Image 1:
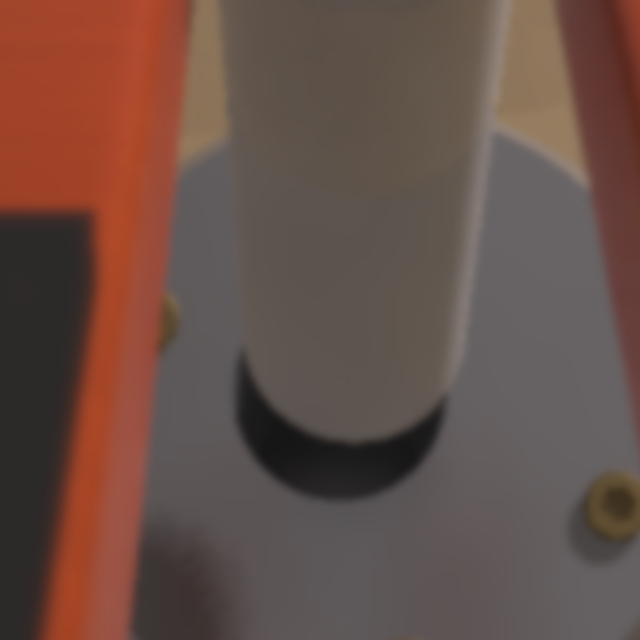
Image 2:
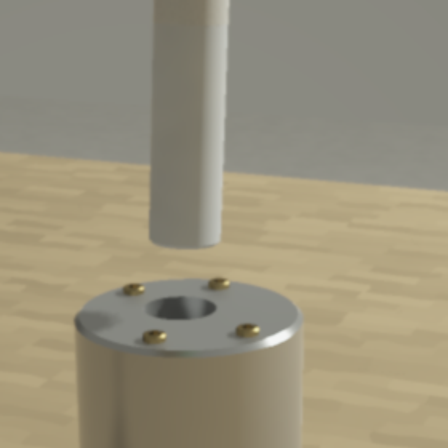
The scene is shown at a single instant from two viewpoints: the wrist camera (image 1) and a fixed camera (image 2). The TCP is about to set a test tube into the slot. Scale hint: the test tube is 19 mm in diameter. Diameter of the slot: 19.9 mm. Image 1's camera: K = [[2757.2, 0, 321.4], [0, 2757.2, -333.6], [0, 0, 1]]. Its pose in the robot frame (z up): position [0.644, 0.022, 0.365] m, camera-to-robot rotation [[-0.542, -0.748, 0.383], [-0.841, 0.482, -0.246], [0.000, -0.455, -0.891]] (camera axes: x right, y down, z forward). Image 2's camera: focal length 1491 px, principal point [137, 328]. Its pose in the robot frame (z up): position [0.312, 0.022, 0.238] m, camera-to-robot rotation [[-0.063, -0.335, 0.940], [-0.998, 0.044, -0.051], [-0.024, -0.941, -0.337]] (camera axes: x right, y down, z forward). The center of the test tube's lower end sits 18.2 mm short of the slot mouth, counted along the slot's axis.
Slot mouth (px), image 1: [339, 390]
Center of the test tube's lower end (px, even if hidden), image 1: [353, 334]
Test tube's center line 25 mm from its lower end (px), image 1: [356, 231]
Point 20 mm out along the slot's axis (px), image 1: [340, 339]
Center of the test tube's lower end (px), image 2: [184, 242]
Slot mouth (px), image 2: [180, 308]
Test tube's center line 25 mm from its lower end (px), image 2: [186, 149]
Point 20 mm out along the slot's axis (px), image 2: [179, 236]
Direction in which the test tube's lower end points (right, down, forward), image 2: [-0.02, 0.96, 0.26]
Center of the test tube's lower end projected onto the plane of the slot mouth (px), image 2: [185, 307]
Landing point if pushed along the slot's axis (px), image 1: [351, 382]
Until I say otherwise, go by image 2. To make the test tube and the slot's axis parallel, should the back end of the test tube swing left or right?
Left
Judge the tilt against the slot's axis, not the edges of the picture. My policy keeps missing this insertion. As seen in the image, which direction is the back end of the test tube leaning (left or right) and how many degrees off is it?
Right, 2 degrees
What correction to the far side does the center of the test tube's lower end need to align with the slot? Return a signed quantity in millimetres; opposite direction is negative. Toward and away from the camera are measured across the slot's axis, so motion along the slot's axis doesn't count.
-0.2
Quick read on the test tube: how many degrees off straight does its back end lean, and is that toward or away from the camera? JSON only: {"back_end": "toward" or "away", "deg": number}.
{"back_end": "away", "deg": 4}
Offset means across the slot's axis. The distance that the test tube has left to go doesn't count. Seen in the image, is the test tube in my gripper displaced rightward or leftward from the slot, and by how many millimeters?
Rightward, 1.4 mm
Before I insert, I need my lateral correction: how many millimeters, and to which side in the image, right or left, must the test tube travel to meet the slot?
1.4 mm, left
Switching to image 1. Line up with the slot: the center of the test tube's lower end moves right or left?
Left
